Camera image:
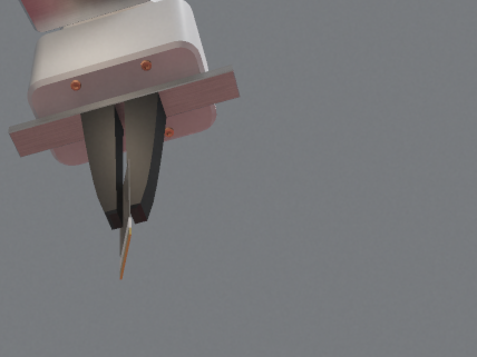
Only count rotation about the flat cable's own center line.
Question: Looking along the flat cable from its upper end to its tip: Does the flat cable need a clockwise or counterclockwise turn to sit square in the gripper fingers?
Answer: clockwise
